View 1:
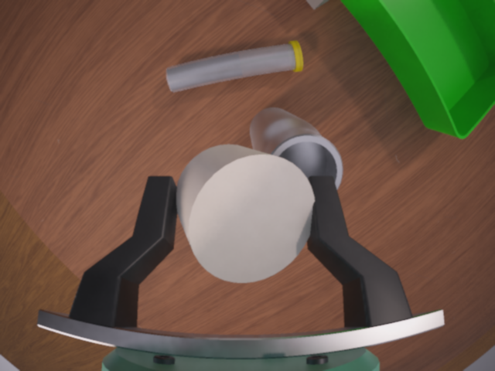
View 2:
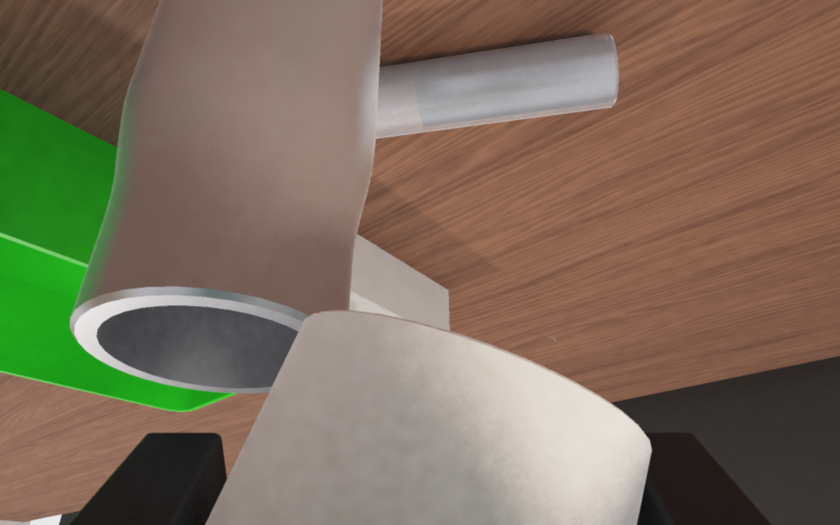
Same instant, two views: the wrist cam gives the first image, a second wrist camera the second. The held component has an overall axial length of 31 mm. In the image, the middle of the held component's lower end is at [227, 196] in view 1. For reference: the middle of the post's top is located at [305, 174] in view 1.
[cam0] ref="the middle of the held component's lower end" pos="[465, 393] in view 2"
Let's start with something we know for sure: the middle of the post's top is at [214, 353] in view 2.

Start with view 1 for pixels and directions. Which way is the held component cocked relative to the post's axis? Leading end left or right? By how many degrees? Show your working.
Leading end at [227, 196]
30 mm back along its center line: [257, 223]
If it were straight, that would be at [222, 235]
The difference has a component of 36.0 px right
At about 3.27 px/mm, that's 36.0 / 3.27 = 11.0 mm
Its back end leans asin(11.0 / 30) = 22° that way, so its leading end points left
Answer: 22 degrees left
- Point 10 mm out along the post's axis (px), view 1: [311, 182]
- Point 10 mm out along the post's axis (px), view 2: [200, 426]
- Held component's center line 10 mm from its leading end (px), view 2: [437, 475]
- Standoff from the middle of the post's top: 7.8 mm
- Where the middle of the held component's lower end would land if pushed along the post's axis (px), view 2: [463, 333]
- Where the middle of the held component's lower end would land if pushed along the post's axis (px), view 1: [227, 189]
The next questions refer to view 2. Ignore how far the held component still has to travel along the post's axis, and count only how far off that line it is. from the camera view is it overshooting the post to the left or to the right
to the right
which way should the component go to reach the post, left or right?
left
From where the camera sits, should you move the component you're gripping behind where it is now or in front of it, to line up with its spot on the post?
Behind
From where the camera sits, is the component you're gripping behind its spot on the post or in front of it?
In front
